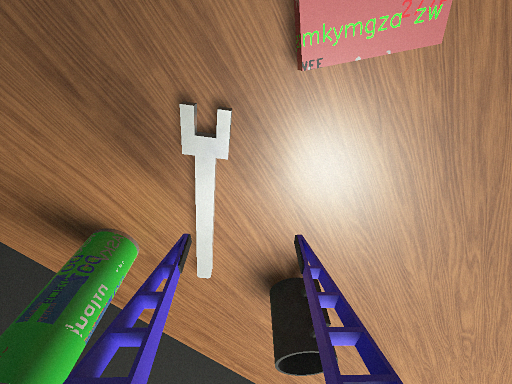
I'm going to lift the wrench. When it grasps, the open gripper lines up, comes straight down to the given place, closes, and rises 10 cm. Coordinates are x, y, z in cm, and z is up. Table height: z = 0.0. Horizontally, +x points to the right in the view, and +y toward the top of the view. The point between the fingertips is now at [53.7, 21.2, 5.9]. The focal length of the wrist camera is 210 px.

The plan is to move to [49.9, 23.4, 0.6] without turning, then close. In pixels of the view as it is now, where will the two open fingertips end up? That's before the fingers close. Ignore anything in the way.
[159, 176] and [245, 178]

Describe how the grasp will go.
It's held firmly, and lifts cleanly.

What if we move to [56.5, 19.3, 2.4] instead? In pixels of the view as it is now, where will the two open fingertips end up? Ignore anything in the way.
[233, 224] and [315, 225]

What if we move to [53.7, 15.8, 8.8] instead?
[194, 314] and [293, 314]

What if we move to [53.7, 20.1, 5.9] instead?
[193, 247] and [293, 248]

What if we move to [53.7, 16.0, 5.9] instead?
[201, 279] and [288, 280]

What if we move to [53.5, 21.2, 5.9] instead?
[189, 237] and [292, 238]

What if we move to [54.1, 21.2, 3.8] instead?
[202, 218] and [294, 219]
